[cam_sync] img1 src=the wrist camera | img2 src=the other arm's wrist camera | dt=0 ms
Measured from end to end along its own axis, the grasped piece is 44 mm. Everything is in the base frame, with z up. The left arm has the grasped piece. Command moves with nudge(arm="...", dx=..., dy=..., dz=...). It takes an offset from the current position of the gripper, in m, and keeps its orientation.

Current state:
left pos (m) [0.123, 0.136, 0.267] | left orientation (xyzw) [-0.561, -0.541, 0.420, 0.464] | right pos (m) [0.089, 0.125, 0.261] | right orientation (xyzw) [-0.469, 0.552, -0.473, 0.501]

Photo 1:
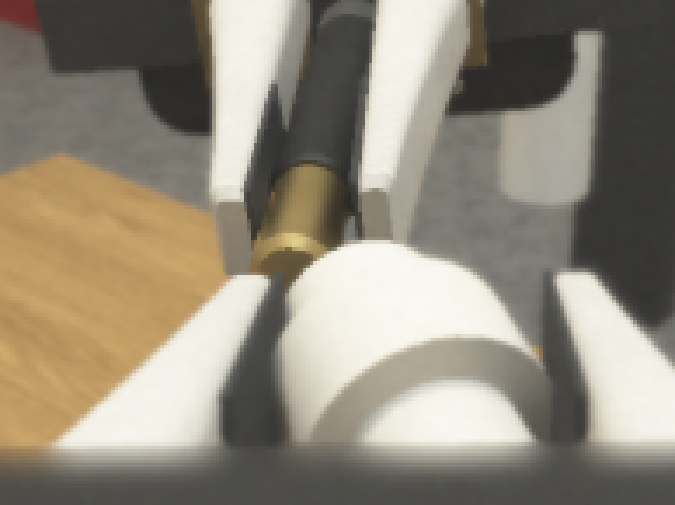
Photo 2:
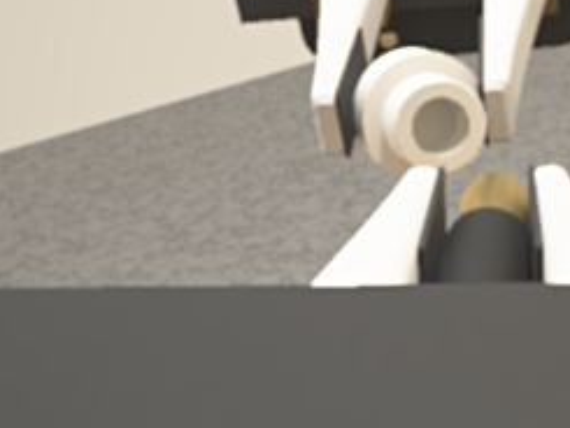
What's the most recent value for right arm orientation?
[-0.469, 0.552, -0.473, 0.501]
